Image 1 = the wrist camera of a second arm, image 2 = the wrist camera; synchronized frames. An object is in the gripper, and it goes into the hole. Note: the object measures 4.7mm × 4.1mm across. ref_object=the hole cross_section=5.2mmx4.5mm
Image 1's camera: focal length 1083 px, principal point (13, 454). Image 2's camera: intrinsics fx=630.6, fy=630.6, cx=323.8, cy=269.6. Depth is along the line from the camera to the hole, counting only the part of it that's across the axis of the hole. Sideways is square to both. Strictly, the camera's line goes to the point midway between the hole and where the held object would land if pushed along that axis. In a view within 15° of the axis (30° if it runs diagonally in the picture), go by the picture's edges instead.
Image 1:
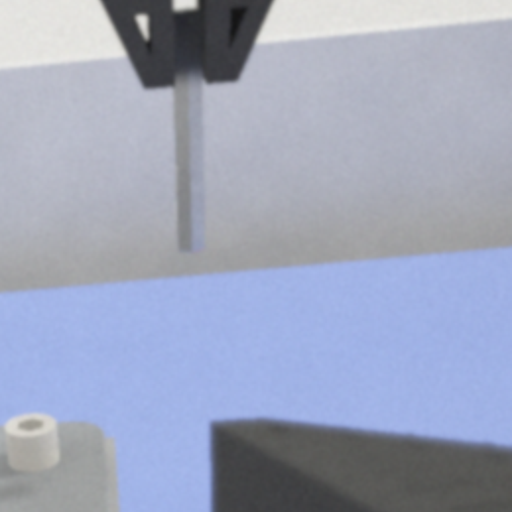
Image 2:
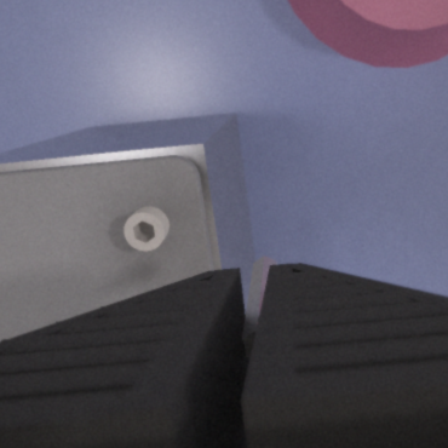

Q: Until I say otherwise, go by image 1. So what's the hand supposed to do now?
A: Move the object 27.4 mm left and 2.2 mm away from the camera. Then slide it straight in.
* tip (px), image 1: (191, 249)
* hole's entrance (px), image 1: (30, 424)
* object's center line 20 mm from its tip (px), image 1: (188, 115)
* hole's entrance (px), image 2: (144, 232)
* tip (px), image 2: (265, 267)
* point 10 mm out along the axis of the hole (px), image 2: (134, 243)
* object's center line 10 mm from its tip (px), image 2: (263, 285)
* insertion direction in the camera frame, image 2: [-0.07, -0.30, 0.95]
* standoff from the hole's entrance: 29.2 mm
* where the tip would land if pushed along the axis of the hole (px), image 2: (268, 228)
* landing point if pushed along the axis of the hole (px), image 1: (194, 420)
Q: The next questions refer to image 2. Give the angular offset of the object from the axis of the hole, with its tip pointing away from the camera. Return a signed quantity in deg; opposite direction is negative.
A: 0
